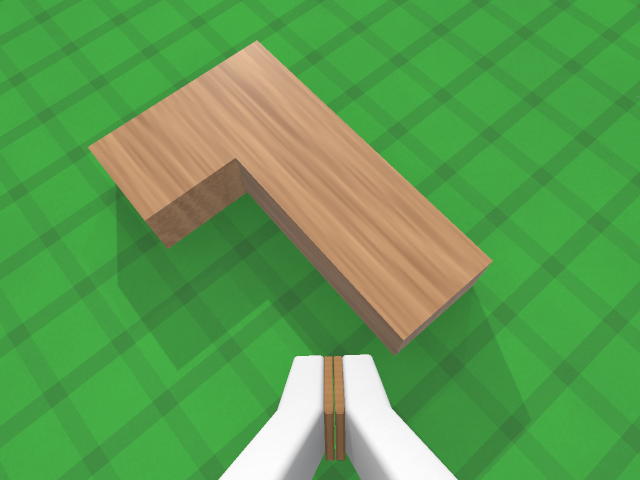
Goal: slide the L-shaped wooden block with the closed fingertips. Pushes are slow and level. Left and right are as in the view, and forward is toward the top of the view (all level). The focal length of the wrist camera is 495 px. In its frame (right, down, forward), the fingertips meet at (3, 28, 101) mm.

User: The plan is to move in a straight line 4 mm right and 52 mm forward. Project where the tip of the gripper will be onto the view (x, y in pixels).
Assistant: (345, 159)

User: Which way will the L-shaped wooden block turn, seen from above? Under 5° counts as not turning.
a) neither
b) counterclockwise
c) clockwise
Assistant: b
